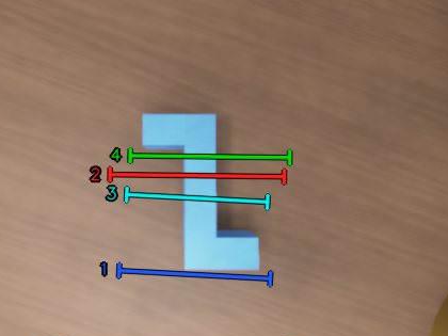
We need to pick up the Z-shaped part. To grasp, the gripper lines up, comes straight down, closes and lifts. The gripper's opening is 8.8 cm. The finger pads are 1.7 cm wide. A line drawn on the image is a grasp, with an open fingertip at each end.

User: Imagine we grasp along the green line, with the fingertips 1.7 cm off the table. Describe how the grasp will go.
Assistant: It's held firmly, and lifts cleanly.
